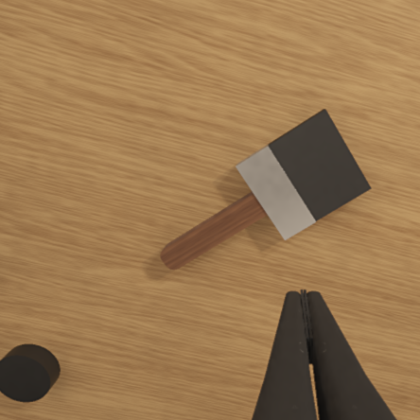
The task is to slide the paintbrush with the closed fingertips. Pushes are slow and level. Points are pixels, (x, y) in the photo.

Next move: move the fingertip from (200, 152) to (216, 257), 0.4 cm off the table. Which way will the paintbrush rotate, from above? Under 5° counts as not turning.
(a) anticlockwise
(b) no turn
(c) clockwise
a
